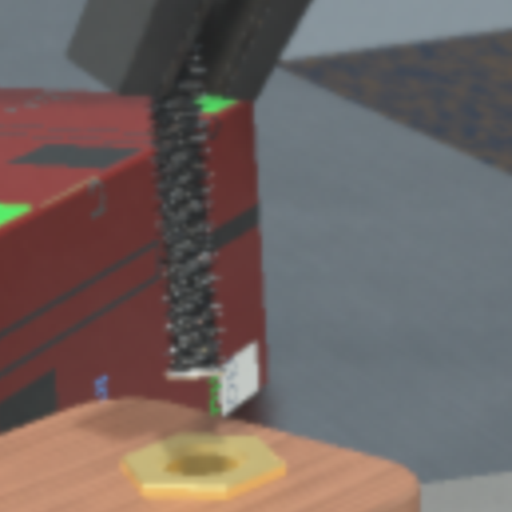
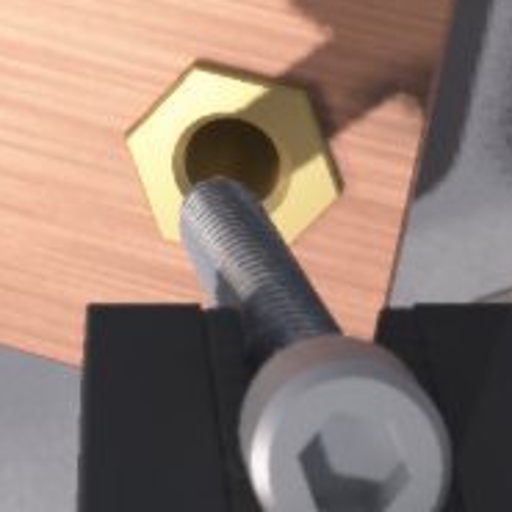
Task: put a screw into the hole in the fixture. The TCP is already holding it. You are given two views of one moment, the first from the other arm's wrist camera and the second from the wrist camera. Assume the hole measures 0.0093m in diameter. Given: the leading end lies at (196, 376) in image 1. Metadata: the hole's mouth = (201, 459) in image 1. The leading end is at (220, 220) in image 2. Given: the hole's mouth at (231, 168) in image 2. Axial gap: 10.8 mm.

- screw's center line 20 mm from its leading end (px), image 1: (184, 214)
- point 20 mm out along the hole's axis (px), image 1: (192, 305)
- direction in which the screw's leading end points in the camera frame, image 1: [0.08, 1.00, -0.02]
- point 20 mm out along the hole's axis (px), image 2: (211, 267)
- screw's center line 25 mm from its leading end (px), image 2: (270, 312)
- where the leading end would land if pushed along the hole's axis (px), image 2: (230, 168)
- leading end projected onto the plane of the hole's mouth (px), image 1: (201, 459)

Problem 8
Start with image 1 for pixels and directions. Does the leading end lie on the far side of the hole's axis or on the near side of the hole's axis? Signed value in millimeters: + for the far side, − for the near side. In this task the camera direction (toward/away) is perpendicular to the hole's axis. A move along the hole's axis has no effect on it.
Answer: -0.1

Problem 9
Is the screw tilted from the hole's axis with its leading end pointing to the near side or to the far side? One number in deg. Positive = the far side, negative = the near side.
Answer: -17

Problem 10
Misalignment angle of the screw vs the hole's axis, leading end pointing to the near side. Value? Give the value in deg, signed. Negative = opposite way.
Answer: 17
